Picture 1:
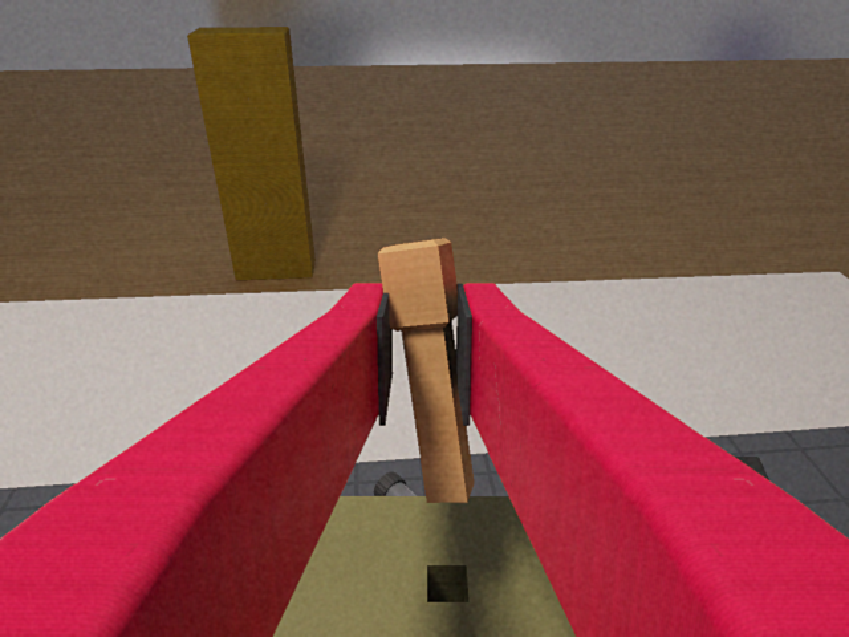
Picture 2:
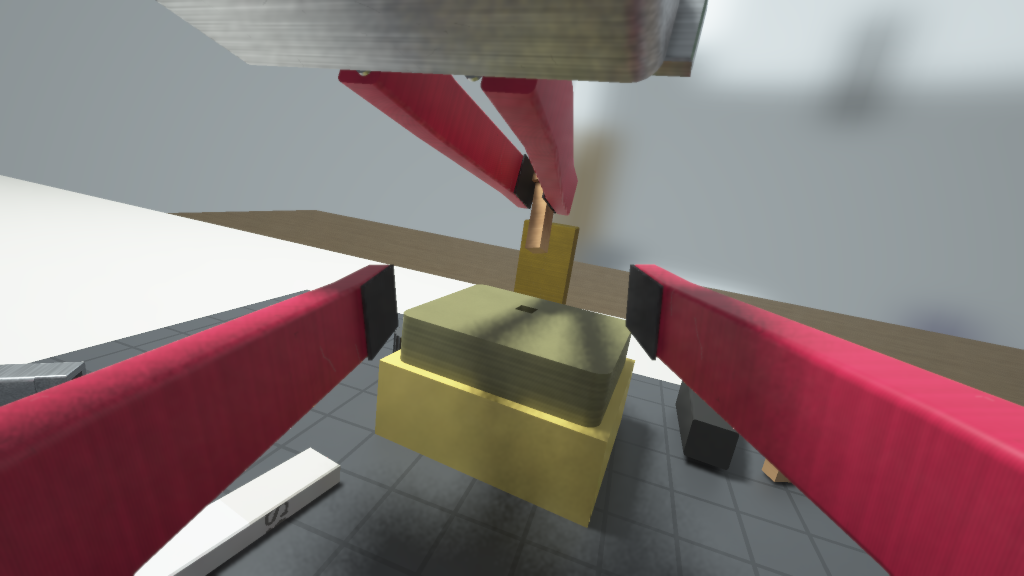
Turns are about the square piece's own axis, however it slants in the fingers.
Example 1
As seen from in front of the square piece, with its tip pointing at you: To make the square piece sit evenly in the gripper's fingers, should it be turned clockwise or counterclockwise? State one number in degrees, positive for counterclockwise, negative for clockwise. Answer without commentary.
-14.6

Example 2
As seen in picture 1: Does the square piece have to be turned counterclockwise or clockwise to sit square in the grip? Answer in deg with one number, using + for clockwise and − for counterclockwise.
-14.6

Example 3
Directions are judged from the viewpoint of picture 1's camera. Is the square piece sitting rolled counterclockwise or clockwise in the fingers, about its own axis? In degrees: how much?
Clockwise, 14.6 deg
